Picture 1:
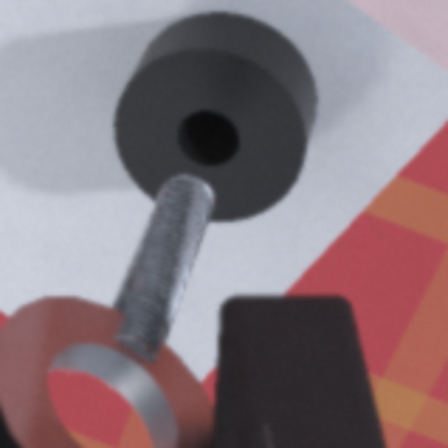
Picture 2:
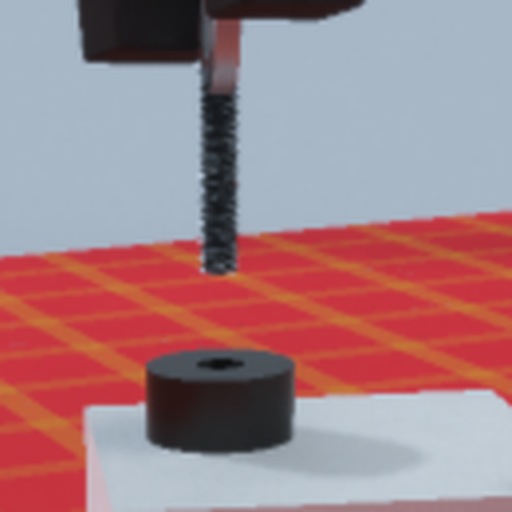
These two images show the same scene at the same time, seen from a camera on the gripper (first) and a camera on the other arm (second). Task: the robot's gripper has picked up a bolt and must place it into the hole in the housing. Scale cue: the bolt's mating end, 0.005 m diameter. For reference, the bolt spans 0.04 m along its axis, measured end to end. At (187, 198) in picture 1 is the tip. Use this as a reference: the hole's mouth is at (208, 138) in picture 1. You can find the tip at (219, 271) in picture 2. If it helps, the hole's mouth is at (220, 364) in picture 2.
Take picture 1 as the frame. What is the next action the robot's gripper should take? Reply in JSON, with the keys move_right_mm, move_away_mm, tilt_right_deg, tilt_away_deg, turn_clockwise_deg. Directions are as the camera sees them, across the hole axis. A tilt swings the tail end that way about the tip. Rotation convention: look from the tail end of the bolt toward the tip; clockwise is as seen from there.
{"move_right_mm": -0.2, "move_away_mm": 0.1, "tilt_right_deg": 0, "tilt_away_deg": 0, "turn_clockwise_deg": 0}
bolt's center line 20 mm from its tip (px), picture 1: (136, 329)
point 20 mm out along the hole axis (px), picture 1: (165, 248)
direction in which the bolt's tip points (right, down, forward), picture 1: [0.25, -0.43, 0.87]
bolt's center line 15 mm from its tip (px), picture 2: (219, 147)
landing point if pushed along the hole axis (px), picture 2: (219, 363)
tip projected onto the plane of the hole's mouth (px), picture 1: (210, 138)
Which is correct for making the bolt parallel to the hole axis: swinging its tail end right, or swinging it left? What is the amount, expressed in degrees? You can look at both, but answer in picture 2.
0 deg
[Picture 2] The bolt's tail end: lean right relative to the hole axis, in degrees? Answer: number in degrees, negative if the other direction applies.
0
